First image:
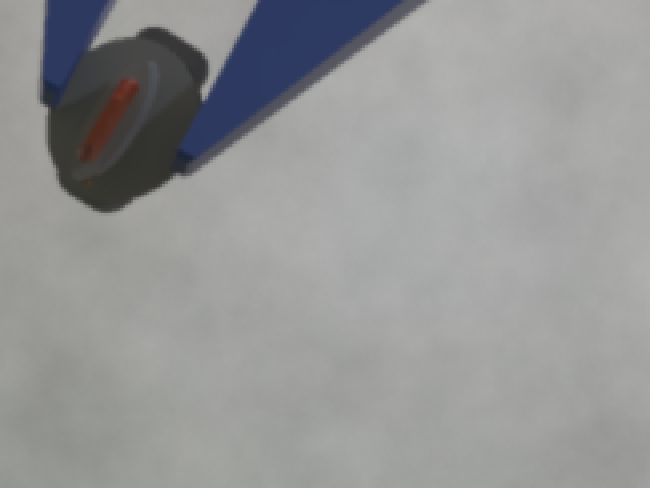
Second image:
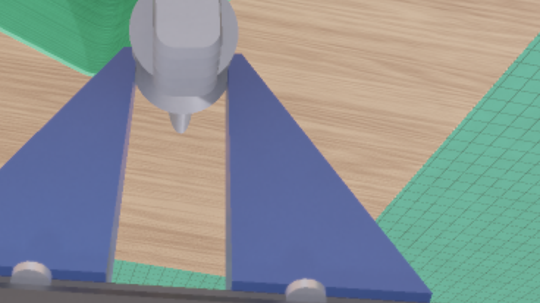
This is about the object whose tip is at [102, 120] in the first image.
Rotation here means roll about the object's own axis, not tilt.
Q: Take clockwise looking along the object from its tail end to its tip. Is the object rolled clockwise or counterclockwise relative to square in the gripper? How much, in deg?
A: Counterclockwise, 4.3°
